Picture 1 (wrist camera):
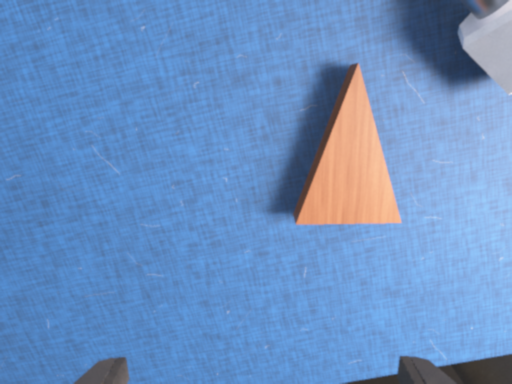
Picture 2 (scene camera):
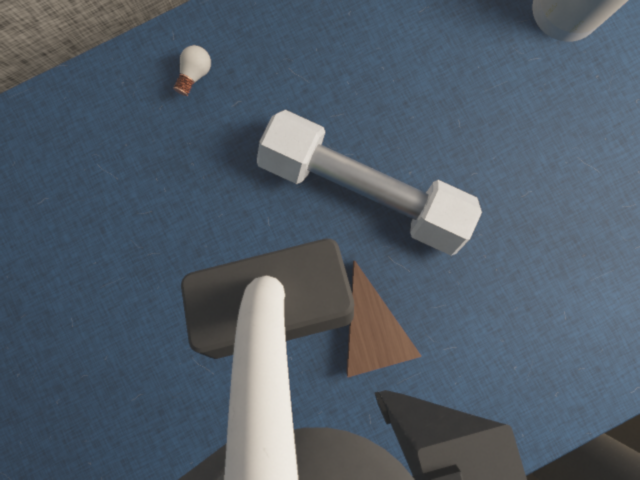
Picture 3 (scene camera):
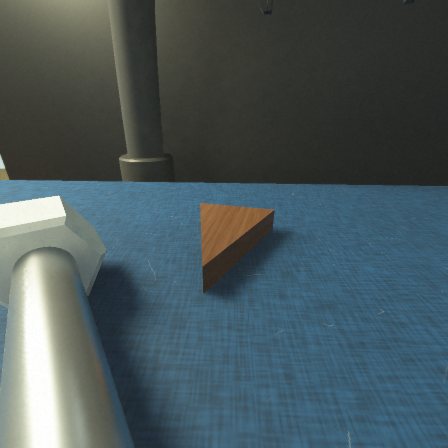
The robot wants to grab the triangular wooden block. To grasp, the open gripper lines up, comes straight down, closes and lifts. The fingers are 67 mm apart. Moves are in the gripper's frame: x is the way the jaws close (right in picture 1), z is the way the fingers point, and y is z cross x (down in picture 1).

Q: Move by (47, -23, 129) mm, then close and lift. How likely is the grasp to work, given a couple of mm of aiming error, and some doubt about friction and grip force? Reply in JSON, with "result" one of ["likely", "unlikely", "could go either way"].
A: {"result": "likely"}

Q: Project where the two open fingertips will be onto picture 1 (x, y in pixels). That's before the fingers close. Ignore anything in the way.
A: (283, 165) and (397, 163)

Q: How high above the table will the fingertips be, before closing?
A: 12 mm

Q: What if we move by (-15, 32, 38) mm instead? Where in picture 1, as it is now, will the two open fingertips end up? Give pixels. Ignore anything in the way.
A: (137, 357) and (311, 356)

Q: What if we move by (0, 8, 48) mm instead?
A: (176, 286) and (347, 285)

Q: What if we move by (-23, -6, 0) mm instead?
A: (34, 346) and (307, 344)

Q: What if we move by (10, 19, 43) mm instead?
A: (200, 319) and (375, 318)
